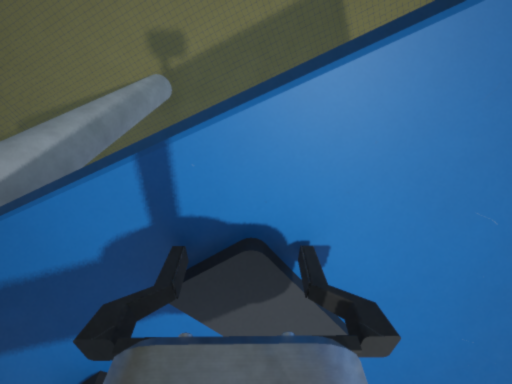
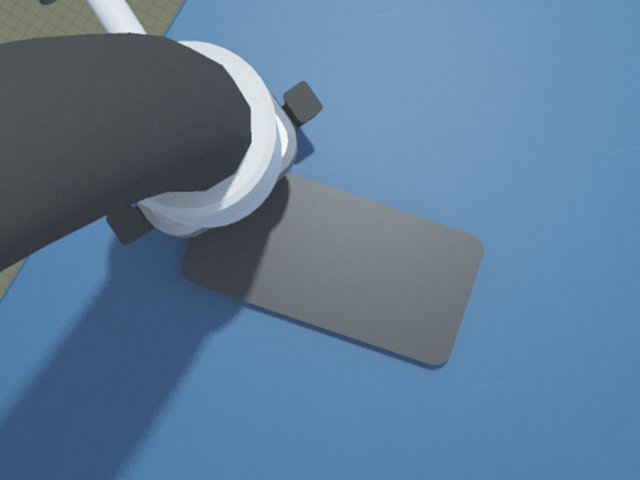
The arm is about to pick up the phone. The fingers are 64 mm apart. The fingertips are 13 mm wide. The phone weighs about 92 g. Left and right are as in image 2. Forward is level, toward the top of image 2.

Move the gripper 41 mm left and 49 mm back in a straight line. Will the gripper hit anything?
Yes
